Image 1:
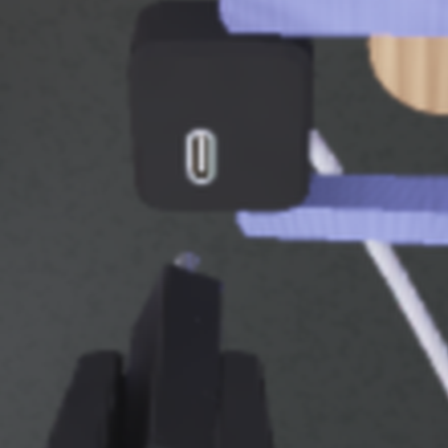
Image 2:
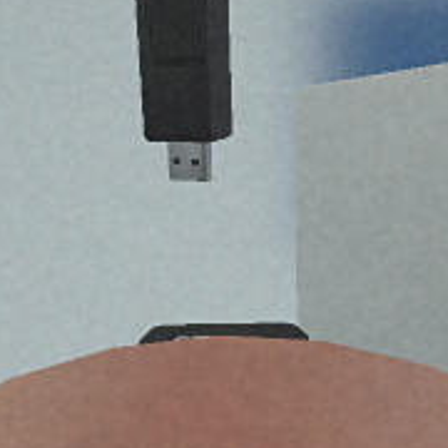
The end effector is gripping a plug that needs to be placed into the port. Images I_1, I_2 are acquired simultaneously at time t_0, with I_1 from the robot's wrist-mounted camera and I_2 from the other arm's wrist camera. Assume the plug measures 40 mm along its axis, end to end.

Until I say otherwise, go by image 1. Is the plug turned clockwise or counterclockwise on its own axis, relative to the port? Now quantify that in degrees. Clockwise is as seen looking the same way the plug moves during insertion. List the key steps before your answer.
Across its leading end, its midline runs from [172, 270] to [188, 275]
Matched to the port, that would run from [171, 272] to [189, 272]
So it's rolled about 24° clockwise
Answer: Clockwise, 24 degrees
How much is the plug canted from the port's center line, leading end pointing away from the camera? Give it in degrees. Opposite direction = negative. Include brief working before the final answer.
If it were straight, the plug would be seen about 39° from end-on
It's seen about 39° from end-on
Its tail end leans 39 - 39 = 0°
Answer: 0
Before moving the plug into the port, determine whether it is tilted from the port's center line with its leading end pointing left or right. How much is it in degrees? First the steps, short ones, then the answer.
Leading end at [180, 272]
30 mm back along its center line: [166, 426]
If it were straight, that would be at [166, 426]
The difference has a component of 0.0 px right
At about 8.3 px/mm, that's 0.0 / 8.3 = 0.0 mm
Its tail end leans asin(0.0 / 30) = 0° that way
Answer: 0 degrees
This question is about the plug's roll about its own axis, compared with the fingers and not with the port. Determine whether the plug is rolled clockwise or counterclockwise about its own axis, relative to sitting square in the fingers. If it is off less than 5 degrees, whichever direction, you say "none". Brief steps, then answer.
Across its leading end, its midline runs from [172, 270] to [188, 275]
Square in the fingers, that would run from [171, 272] to [189, 272]
So it's rolled about 24° clockwise
Answer: Clockwise
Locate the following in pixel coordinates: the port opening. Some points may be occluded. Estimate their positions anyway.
[201, 156]
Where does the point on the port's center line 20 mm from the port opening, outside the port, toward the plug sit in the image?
[195, 230]
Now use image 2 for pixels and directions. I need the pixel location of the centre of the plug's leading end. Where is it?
[190, 179]
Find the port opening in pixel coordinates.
[201, 340]
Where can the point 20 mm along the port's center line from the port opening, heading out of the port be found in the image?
[196, 233]
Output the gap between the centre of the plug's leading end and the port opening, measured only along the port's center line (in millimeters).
29.2 mm
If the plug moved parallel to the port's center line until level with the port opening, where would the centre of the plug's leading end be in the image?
[198, 337]
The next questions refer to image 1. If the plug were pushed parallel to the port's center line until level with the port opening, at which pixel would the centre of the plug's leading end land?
[190, 160]
